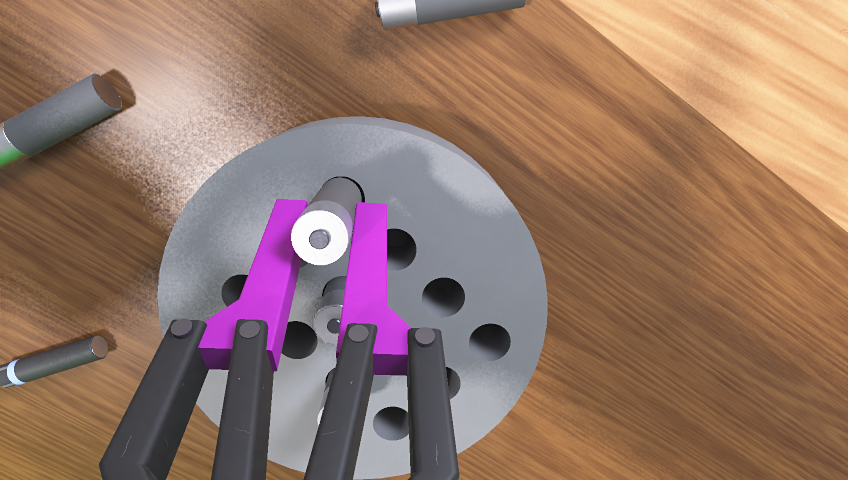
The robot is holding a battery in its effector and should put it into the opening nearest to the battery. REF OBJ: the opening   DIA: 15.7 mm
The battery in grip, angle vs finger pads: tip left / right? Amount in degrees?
left, 1°

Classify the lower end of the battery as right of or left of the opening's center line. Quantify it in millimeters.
0 mm

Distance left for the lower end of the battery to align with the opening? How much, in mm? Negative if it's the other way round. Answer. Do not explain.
0

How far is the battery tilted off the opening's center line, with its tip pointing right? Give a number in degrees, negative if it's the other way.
-1

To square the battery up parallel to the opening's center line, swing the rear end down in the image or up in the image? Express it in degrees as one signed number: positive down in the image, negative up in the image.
2

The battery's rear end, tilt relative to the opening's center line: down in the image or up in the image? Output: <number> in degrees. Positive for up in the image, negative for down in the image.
2

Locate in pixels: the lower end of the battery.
[340, 198]

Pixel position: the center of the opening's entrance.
[341, 199]

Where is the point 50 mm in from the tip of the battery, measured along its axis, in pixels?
[319, 238]

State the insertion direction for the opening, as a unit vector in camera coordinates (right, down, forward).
[-0.02, -0.30, 0.95]

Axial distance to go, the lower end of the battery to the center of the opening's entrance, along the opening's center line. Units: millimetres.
2 mm

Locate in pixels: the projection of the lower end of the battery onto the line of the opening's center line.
[341, 200]

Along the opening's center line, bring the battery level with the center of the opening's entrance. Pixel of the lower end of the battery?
[341, 197]

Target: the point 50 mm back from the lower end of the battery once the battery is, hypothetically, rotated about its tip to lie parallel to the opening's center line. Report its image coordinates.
[314, 244]
